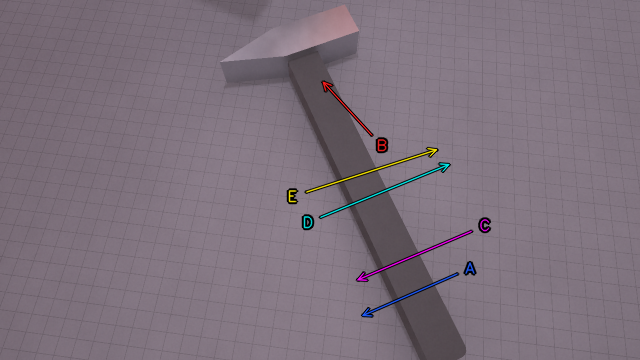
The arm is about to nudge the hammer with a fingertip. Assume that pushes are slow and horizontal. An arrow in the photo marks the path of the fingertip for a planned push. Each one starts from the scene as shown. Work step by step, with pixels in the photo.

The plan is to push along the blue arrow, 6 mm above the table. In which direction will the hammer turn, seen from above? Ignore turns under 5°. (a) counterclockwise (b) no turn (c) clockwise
Center of mass: (308, 63)
Path: (457, 273) to (362, 315)
Looking along the push, its line passes 158 mm left of the center of mass.
Pushing on the left turns it clockwise.
Answer: c

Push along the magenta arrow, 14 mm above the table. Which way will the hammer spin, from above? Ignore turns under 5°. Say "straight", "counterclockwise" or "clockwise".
Center of mass: (308, 63)
Path: (471, 231) to (358, 279)
Looking along the push, its line passes 140 mm left of the center of mass.
Pushing on the left turns it clockwise.
Answer: clockwise

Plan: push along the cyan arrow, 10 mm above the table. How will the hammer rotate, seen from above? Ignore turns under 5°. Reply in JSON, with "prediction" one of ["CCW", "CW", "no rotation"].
Center of mass: (308, 63)
Path: (320, 217) to (448, 164)
Looking along the push, its line passes 99 mm right of the center of mass.
Pushing on the right turns it counterclockwise.
Answer: {"prediction": "CCW"}

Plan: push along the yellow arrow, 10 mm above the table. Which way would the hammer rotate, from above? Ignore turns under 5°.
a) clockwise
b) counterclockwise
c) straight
Center of mass: (308, 63)
Path: (306, 192) to (436, 149)
Looking along the push, its line passes 84 mm right of the center of mass.
Pushing on the right turns it counterclockwise.
Answer: b
